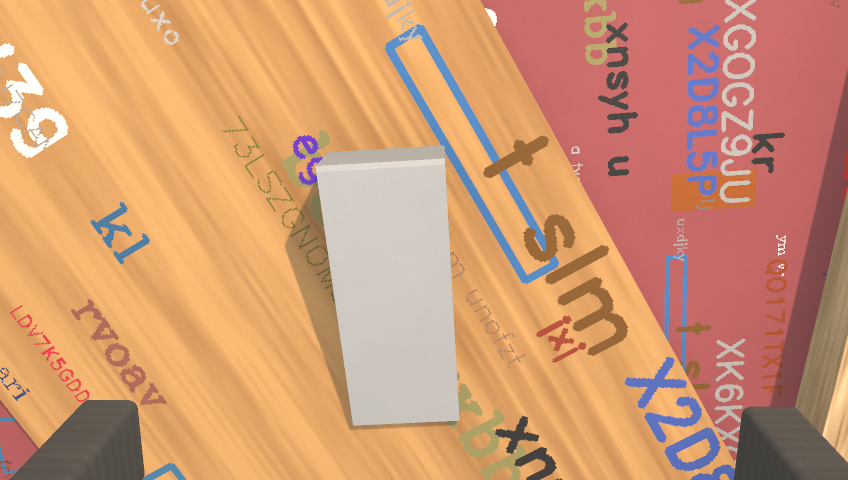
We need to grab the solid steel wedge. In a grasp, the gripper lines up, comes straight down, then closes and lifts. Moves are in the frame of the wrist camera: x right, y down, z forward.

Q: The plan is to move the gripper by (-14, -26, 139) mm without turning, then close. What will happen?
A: It's held firmly, and lifts cleanly.
